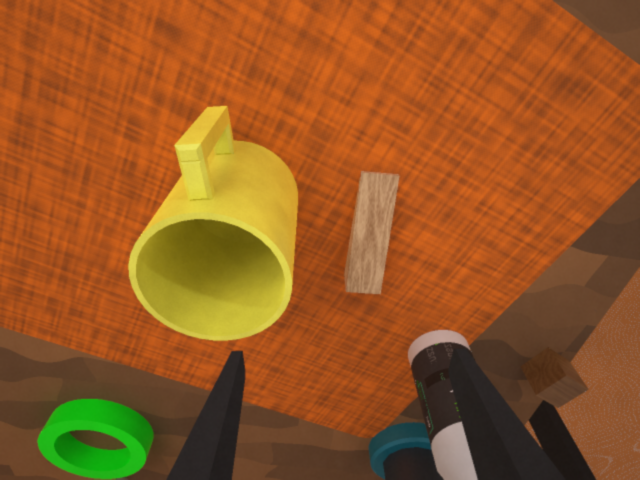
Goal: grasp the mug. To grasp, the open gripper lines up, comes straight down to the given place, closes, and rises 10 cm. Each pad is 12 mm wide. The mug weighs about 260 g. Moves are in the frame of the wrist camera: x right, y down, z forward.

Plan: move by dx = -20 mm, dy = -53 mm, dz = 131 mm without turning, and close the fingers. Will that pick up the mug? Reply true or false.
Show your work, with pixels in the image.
Open fingertips: (251, 215) and (352, 214)
Their height above the table: 42 mm
Way in: clear.
The fingers overlap it by 60 mm from their tips.
Width at the pads: 6 mm
Once gripped, the pads press on it about 10° from head-on.
Weight: about 260 g
Center of mass: (229, 218), 39 mm horizontally from the middle of where it's gripped
The pads can hold that.
Answer: true

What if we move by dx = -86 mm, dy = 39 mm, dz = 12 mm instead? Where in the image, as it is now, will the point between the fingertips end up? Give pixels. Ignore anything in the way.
(91, 464)

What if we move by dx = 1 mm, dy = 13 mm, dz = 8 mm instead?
(348, 393)
